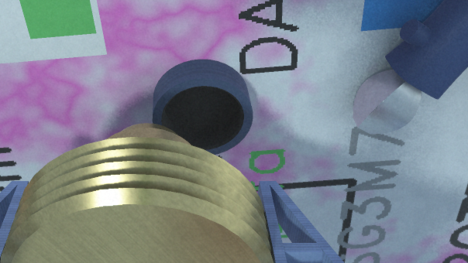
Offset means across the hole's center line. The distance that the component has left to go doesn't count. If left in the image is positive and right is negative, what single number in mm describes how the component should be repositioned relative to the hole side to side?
-13.9 mm
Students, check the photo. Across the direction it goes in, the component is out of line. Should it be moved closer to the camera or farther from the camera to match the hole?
Closer
